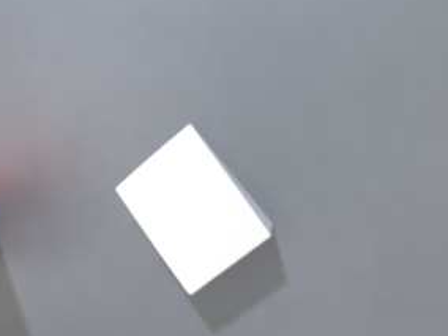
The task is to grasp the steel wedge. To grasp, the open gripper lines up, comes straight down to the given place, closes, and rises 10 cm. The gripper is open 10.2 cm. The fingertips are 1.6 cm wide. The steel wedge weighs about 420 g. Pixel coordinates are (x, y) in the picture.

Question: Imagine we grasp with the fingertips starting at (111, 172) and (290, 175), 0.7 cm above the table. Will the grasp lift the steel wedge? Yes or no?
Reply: No
